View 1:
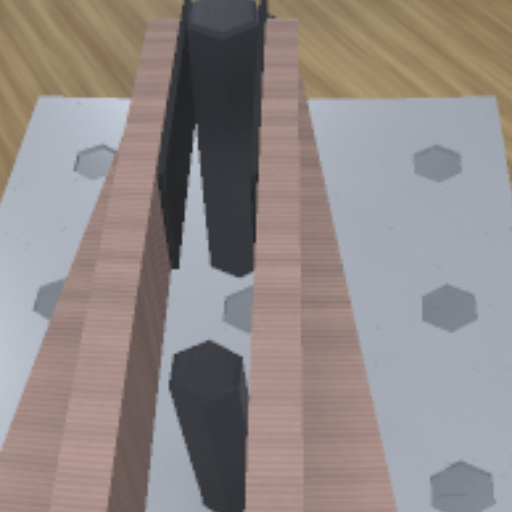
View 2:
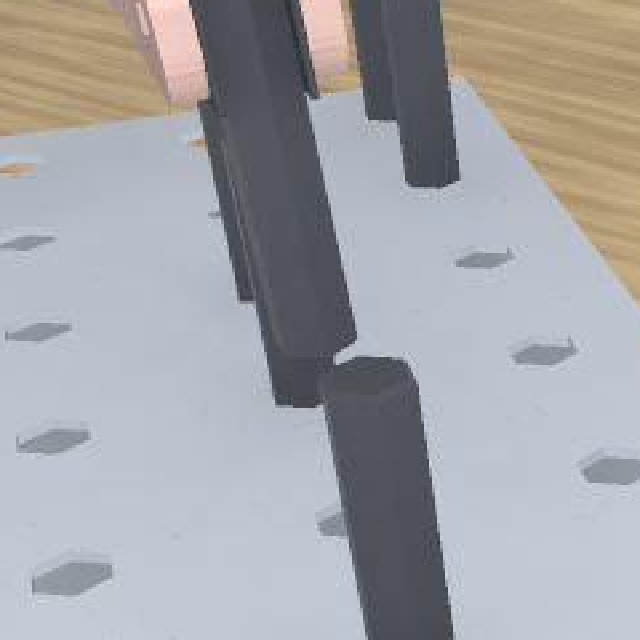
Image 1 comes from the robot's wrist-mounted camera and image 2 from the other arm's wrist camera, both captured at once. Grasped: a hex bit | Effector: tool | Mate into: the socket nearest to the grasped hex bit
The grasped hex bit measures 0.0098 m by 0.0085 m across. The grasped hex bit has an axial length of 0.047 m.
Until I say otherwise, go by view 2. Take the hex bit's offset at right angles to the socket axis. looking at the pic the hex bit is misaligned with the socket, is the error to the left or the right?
to the left
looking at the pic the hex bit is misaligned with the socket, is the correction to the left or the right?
to the right
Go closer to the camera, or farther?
Closer.
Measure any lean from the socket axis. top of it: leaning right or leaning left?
left
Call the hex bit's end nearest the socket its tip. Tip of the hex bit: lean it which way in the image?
Left
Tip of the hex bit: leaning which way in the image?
Right
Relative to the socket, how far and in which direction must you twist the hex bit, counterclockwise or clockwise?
Twist it 7° clockwise.
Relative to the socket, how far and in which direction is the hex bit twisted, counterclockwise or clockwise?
It's twisted 7° counterclockwise.
